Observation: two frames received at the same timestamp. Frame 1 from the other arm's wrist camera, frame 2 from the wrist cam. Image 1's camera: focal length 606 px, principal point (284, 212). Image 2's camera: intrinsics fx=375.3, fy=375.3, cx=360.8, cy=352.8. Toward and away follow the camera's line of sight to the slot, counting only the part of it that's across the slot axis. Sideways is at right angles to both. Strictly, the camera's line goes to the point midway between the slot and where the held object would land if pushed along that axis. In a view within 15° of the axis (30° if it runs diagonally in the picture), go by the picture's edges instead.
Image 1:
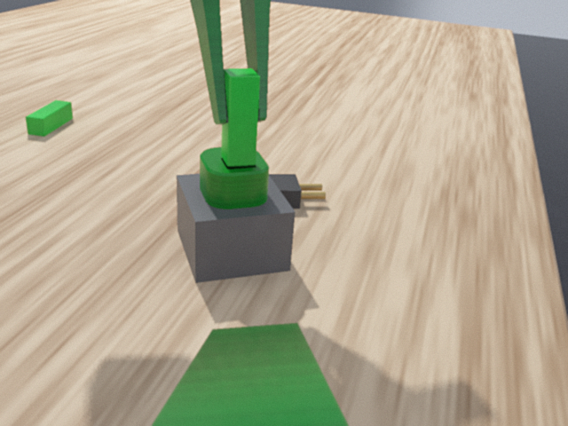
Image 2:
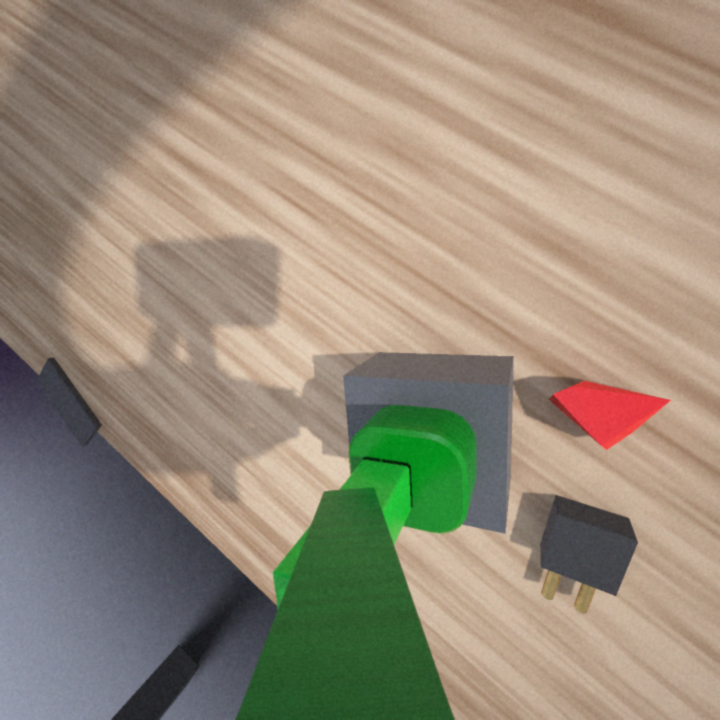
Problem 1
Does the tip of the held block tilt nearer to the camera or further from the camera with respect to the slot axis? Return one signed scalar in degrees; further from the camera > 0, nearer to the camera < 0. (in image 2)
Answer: 0
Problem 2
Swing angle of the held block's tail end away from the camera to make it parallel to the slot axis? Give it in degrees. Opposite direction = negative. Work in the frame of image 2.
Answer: 0
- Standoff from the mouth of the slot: 1.2 mm
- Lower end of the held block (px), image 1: (238, 160)
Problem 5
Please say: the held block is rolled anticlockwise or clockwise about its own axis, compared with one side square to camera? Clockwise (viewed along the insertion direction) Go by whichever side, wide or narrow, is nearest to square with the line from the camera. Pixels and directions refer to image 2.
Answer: Anticlockwise
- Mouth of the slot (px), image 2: (387, 482)
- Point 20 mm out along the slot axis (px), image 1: (239, 125)
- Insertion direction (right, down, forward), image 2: [0.40, -0.24, 0.88]
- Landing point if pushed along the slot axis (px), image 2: (387, 482)
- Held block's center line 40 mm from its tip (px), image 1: (240, 82)
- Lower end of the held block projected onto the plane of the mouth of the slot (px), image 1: (238, 162)
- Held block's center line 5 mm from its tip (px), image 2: (380, 494)
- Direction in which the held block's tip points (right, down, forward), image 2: [0.40, -0.24, 0.89]
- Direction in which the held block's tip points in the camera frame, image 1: [-0.07, 0.88, 0.46]
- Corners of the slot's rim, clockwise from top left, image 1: (220, 157), (249, 155), (257, 167), (227, 169)
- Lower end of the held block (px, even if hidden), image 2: (386, 484)
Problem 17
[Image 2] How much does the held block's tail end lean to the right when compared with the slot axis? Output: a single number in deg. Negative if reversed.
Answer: 0
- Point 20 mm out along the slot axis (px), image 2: (360, 525)
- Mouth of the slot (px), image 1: (238, 162)
